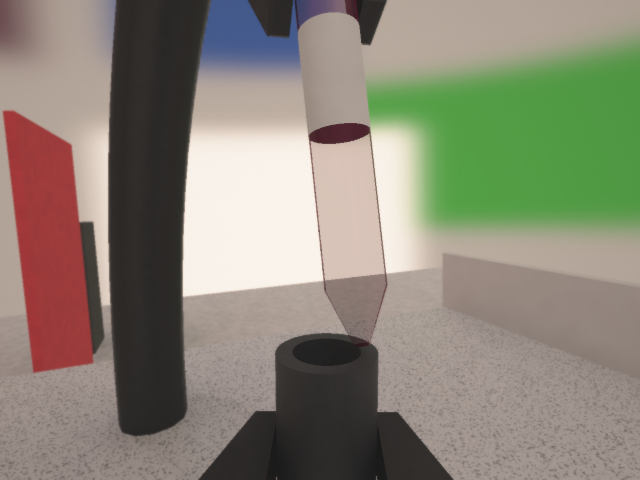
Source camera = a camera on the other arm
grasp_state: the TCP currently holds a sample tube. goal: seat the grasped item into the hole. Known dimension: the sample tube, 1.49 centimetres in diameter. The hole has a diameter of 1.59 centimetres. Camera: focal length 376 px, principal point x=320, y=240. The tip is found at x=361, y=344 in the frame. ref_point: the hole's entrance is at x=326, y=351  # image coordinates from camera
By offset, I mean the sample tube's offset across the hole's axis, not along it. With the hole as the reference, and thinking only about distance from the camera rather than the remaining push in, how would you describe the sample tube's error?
Further from the camera than the target
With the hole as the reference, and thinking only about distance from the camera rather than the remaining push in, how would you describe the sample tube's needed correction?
Closer to the camera
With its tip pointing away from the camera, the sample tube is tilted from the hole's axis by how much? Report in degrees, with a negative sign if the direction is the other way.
-8
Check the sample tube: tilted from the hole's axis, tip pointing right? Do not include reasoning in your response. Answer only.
Yes
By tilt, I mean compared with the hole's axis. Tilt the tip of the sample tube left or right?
Left
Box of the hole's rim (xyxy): [292, 338, 361, 365]
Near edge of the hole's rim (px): x=324, y=365
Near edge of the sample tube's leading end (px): x=362, y=346
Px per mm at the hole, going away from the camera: 1.7
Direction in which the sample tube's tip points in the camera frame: [0.10, 0.99, -0.04]
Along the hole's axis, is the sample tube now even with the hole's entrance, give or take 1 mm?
Yes
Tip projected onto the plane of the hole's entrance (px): x=361, y=348
